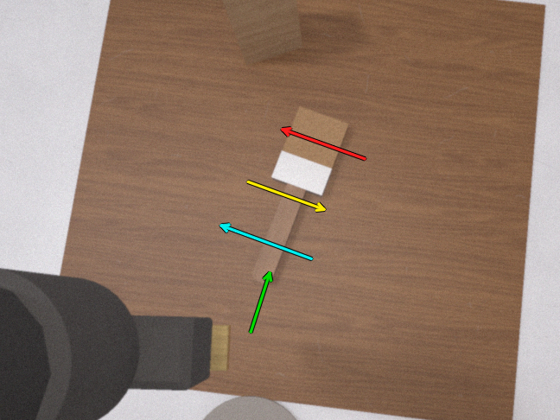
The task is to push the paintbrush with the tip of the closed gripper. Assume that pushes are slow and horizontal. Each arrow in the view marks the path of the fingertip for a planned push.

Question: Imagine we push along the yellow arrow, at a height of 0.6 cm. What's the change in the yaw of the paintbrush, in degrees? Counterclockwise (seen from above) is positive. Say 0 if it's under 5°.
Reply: 34
